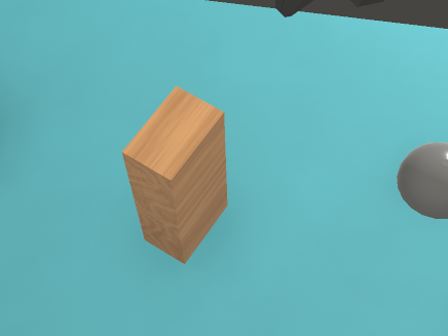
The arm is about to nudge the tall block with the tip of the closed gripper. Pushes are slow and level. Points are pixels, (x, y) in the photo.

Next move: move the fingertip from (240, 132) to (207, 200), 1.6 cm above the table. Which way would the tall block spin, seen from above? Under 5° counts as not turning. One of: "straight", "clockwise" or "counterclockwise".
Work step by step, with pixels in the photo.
In the photo, it goes mostly down.
The center of mass is at (180, 181). Projected to the push's height, it's at (185, 211).
The push's line passes right of the center of mass.
Pushing down, right of the center of mass, turns it clockwise.
Answer: clockwise
